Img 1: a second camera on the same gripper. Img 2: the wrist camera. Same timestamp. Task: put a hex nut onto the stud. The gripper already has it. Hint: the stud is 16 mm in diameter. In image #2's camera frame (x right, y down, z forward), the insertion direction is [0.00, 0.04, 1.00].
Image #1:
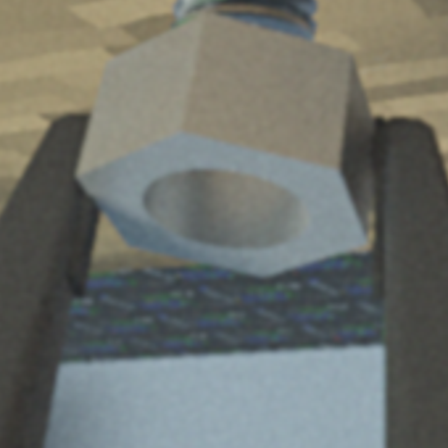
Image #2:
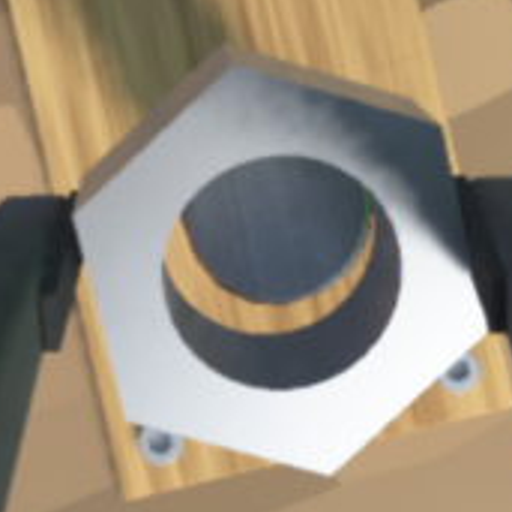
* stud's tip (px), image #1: x=243, y=42
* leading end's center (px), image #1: x=246, y=94
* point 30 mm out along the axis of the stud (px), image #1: x=227, y=324
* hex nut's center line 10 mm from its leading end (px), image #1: x=231, y=178
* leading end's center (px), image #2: x=267, y=229
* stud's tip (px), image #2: x=276, y=208
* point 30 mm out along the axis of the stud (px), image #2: x=278, y=203
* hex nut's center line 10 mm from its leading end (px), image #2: x=278, y=261
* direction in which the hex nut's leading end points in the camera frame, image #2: [-0.08, -0.18, 0.98]
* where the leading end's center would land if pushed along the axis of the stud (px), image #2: x=267, y=229
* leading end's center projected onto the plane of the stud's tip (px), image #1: x=249, y=36

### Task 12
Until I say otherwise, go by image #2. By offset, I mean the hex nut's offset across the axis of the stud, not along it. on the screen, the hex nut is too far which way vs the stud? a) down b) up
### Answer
a

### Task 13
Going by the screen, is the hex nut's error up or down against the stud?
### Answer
The error is down on the screen.

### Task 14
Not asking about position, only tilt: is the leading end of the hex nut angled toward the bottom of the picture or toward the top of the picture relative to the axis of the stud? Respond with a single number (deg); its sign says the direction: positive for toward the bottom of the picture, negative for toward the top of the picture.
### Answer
-12.9

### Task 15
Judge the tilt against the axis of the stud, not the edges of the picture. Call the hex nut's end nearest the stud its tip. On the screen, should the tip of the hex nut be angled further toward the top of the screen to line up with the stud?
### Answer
No

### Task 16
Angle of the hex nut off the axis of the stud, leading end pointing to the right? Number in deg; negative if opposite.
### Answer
-4.7

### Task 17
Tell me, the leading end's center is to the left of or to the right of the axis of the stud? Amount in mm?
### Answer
0.7 mm left
